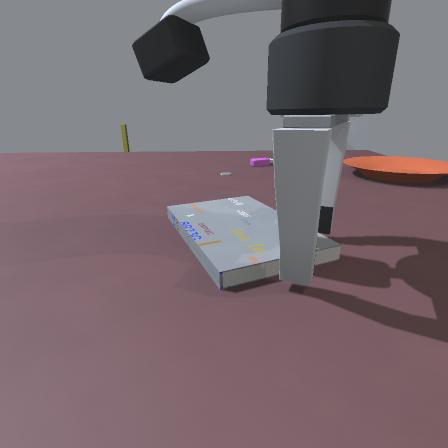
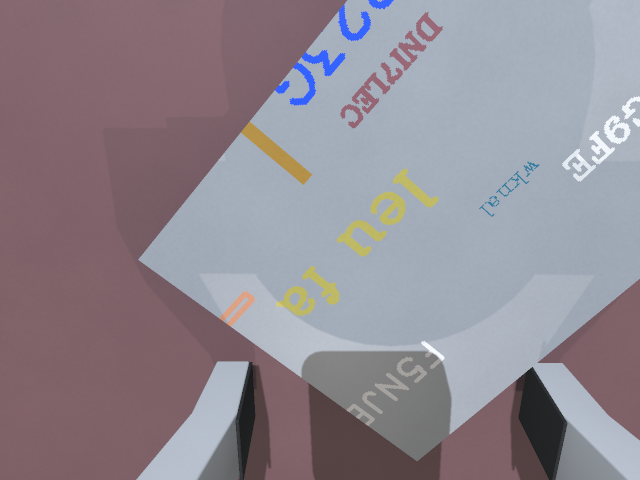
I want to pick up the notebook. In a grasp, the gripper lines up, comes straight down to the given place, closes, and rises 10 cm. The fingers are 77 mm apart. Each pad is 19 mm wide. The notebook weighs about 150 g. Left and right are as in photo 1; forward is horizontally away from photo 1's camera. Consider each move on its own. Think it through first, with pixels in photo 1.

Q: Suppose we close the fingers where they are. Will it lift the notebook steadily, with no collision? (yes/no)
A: Open fingertips: (297, 275) and (318, 232)
Their height above the table: 7 mm
Way in: clear.
The fingers overlap it by 6 mm from their tips.
They meet a corner or a slope.
That's too steep for friction to hold.
Answer: no

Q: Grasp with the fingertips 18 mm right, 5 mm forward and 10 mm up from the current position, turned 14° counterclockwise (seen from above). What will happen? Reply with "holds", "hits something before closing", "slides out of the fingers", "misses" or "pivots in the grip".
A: Open fingertips: (340, 259) and (327, 218)
Their height above the table: 17 mm
Way in: clear.
Between the pads: nothing. They close 4 mm short of it.
Answer: misses
